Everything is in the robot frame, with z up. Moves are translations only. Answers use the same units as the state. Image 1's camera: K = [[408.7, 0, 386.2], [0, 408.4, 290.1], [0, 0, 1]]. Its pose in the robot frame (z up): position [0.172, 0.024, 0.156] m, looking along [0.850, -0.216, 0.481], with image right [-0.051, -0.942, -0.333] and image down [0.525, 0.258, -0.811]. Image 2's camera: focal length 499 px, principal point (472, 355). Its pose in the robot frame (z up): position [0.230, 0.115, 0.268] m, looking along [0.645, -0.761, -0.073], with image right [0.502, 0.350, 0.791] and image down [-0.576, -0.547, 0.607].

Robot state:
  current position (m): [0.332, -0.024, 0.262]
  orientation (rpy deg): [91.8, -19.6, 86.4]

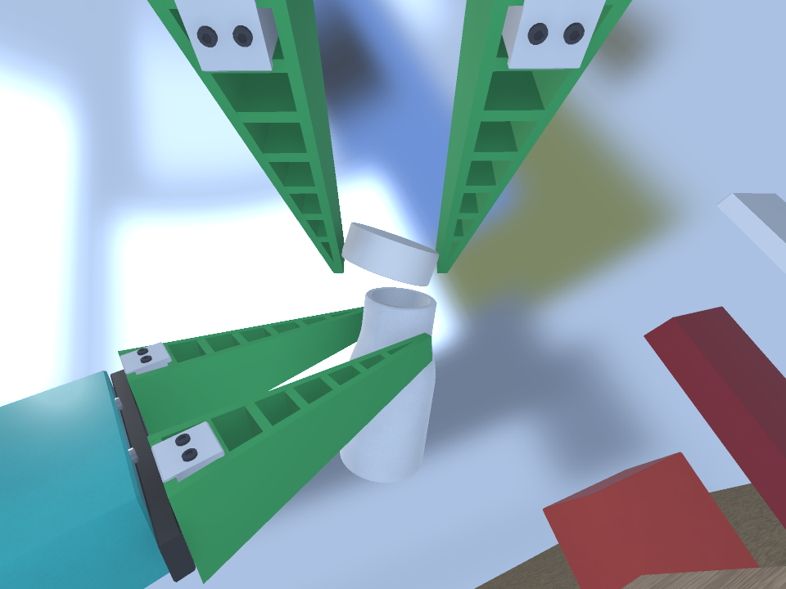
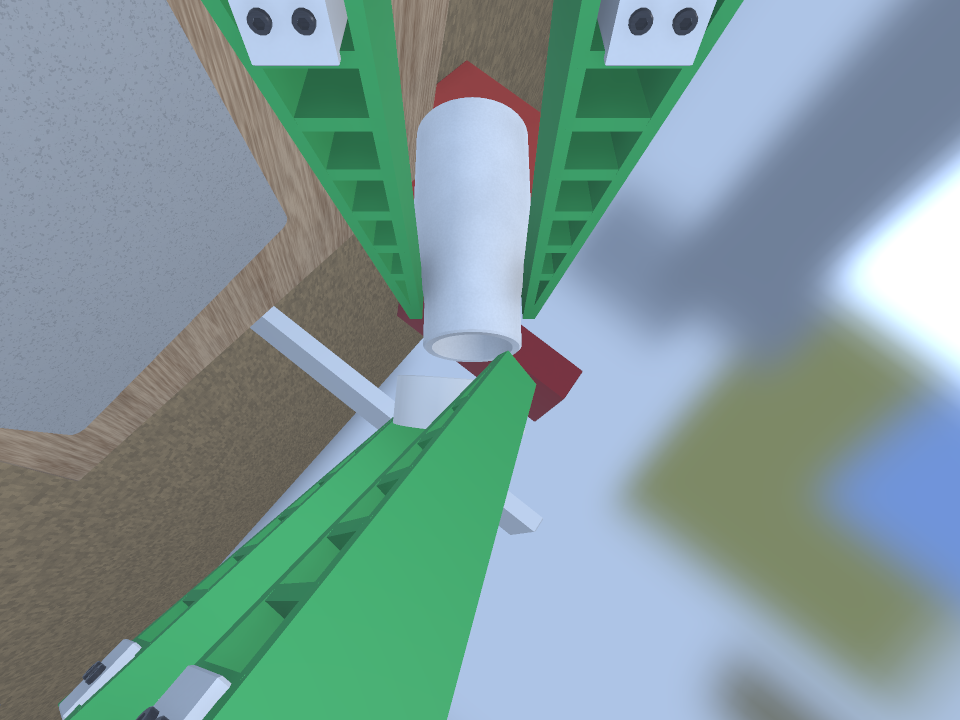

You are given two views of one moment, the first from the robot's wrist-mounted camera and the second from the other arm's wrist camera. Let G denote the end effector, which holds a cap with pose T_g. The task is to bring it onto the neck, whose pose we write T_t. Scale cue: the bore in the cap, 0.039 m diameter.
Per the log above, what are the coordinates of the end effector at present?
[0.332, -0.024, 0.262]
